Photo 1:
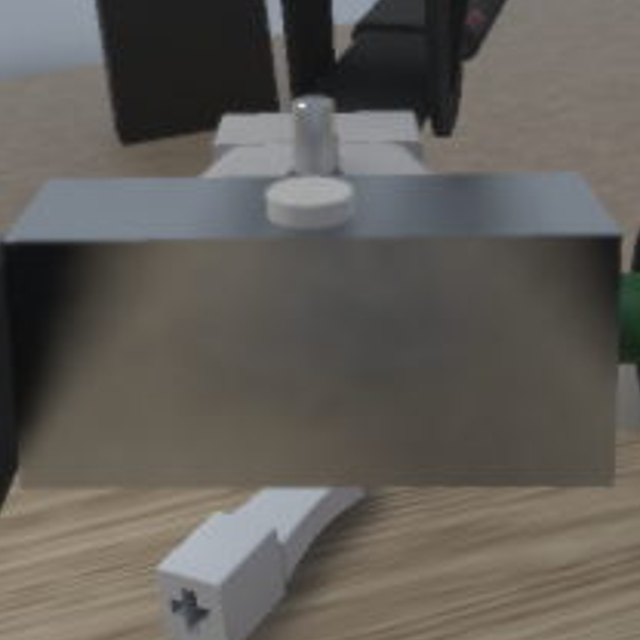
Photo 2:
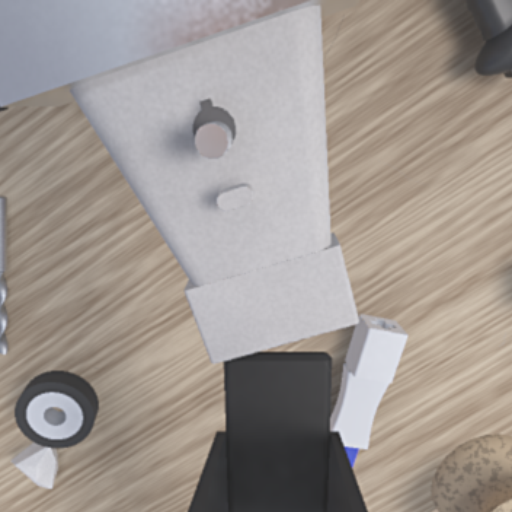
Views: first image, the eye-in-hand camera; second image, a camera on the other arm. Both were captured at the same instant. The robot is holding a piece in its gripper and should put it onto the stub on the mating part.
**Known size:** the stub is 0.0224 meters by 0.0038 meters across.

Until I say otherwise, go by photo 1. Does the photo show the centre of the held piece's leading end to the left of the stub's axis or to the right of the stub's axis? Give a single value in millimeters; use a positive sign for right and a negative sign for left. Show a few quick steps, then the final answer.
Leading end at (319, 146), stub at (335, 147)
Gap along the axis ≈ 4.7 mm
Pushed straight on, it lands at (327, 135)
Its miss has a component of 8.2 px left
Scale that way ≈ 6.16 px/mm
Offset = 8.2 / 6.16 = 1.3 mm
So: -1.3
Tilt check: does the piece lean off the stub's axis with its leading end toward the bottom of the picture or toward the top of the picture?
down
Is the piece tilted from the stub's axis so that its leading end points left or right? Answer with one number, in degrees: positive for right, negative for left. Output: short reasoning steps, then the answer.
Leading end at (319, 146)
50 mm back along its center line: (314, 280)
If it were straight, that would be at (192, 310)
The difference has a component of 117.6 px right
At about 8.4 px/mm, that's 117.6 / 8.4 = 14.0 mm
Its rear end leans asin(14.0 / 50) = 16° that way, so its leading end points left
So: -16
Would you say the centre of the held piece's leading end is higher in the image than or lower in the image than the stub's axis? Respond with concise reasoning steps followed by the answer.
Leading end at (319, 146), stub at (335, 147)
Gap along the axis ≈ 4.7 mm
Pushed straight on, it lands at (327, 135)
Its miss has a component of 11.2 px toward the top of the picture
Scale that way ≈ 5.85 px/mm
Offset = 11.2 / 5.85 = 1.9 mm
So: higher
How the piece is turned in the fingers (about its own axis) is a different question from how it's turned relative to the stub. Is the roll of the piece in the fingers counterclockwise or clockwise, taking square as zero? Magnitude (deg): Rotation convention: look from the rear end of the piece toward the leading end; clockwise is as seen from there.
0°
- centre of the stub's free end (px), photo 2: (277, 353)
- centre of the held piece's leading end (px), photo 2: (284, 334)
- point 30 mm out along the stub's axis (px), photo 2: (277, 201)
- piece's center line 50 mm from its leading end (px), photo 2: (198, 62)
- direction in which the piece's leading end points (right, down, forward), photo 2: [0.28, 0.88, 0.39]
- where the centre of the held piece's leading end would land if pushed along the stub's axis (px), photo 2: (283, 356)
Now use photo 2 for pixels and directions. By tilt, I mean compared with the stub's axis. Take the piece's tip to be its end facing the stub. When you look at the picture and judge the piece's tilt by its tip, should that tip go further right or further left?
The tip should go further left.
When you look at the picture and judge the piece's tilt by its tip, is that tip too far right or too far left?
The tip is too far right.
